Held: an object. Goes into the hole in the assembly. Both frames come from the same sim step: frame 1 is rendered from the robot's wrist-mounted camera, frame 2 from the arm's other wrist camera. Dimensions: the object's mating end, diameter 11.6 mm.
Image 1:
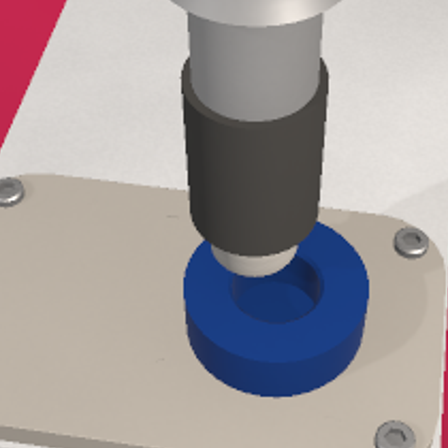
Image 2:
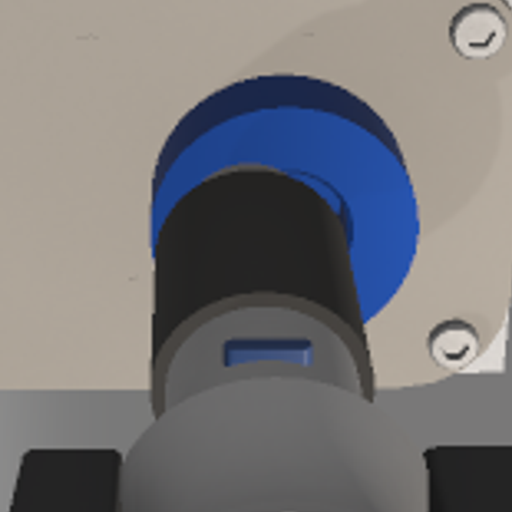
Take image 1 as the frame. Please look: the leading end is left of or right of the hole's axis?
Left
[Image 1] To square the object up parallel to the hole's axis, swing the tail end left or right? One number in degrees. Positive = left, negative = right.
0
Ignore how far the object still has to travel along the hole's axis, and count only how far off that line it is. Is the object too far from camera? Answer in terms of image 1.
Yes
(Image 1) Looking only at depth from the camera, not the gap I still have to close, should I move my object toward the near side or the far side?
Toward the near side.
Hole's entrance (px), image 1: [276, 283]
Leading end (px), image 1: [254, 243]
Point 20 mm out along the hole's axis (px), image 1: [279, 182]
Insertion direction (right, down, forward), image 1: [-0.01, 0.63, 0.78]
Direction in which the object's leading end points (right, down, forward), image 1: [-0.01, 0.63, 0.78]
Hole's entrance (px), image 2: [284, 233]
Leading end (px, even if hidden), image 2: [247, 220]
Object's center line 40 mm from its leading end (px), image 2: [269, 475]
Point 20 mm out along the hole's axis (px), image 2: [297, 340]
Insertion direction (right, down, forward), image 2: [0.02, -0.46, 0.89]
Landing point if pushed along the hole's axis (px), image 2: [246, 202]
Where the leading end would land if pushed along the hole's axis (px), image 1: [254, 261]
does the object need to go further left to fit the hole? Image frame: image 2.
no
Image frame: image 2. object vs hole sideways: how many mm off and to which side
3.1 mm, left
